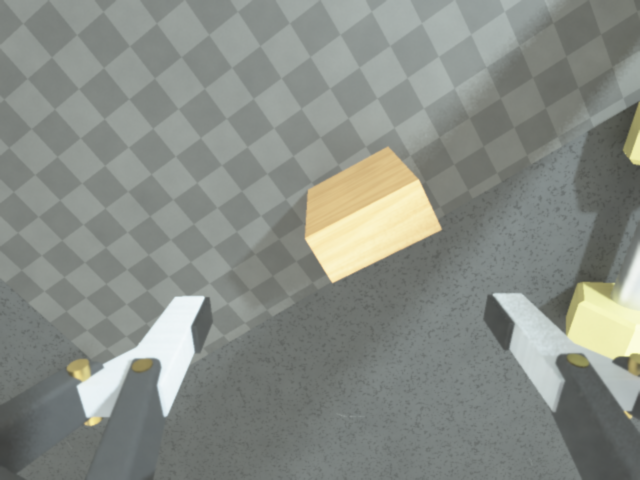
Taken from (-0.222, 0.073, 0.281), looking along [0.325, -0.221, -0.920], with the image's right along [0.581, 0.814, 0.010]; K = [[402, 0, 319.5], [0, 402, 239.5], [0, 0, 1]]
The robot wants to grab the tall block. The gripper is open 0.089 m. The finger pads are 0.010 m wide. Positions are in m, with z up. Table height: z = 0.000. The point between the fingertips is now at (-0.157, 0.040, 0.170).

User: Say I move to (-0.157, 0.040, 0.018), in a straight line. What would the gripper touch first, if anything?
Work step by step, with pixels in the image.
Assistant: Path of the gripper's tip: (348, 307) to (331, 184)
Height above the table: 0.170 m to 0.018 m
After 0.081 m, a finger hits the tall block at (427, 212).
Answer: The tall block

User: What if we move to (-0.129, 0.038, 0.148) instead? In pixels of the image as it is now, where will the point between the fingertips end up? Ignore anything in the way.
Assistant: (379, 329)

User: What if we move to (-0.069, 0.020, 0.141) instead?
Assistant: (412, 424)

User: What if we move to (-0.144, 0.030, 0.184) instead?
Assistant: (350, 377)

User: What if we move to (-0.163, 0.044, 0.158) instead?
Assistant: (346, 271)
